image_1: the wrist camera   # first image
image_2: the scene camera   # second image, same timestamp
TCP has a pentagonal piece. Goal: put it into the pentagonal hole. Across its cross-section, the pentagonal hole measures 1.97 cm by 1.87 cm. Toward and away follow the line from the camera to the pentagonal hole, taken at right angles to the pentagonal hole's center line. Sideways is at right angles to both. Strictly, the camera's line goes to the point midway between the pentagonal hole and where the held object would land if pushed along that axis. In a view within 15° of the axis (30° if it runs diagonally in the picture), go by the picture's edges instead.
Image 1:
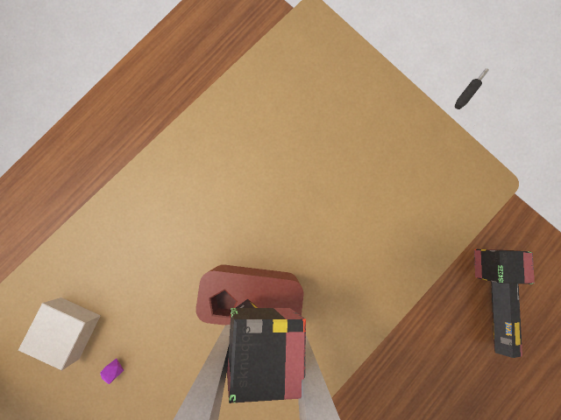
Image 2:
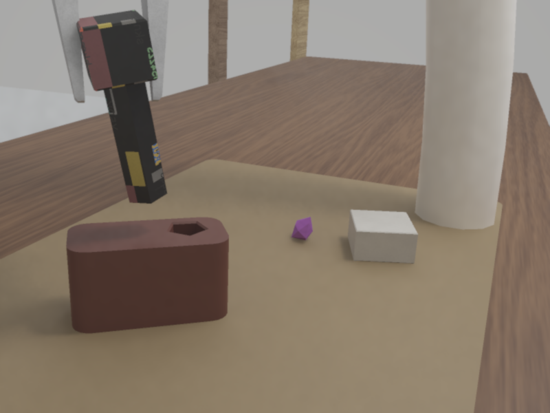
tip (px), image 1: (246, 314)
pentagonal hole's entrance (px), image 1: (222, 304)
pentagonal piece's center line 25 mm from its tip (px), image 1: (250, 322)
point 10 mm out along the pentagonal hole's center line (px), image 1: (220, 308)
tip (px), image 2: (147, 195)
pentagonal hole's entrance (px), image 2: (186, 227)
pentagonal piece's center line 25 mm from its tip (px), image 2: (137, 150)
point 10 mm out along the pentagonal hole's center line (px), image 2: (186, 209)
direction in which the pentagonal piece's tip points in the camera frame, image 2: [0.09, 0.88, 0.47]
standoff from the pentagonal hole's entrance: 1.89 cm
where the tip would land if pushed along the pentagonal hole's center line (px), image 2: (148, 230)
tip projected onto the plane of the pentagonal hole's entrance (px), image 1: (249, 306)
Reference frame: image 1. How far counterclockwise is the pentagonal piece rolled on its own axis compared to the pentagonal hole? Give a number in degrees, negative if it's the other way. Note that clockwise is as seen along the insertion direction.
4.3
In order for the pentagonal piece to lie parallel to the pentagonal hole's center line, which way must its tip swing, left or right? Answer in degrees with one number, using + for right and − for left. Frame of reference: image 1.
7.3
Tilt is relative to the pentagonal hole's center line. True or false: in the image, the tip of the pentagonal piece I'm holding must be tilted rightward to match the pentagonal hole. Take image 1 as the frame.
True
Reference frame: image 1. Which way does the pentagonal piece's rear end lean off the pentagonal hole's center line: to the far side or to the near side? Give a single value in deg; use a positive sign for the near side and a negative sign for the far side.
9.4
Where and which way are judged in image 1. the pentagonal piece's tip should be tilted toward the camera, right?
yes
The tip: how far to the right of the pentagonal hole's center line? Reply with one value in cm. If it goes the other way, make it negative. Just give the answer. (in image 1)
1.86
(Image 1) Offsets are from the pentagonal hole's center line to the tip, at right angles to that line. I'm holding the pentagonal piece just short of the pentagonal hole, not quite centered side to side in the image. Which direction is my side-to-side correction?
Leftward.
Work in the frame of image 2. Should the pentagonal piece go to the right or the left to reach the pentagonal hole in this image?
The right
